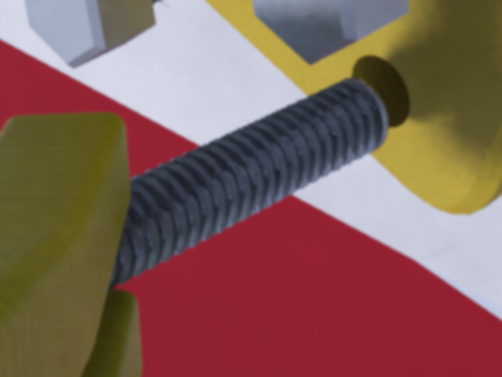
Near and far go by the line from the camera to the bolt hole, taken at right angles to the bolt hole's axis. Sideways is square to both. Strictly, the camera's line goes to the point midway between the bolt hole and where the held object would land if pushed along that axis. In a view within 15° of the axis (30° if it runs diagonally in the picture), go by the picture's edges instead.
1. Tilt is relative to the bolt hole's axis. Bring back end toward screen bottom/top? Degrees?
Toward screen bottom, 4°
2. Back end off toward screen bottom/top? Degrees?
Toward screen top, 4°
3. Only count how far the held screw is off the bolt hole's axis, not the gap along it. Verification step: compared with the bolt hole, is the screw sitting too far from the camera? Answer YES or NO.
NO
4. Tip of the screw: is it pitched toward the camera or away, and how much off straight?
Away, 3°
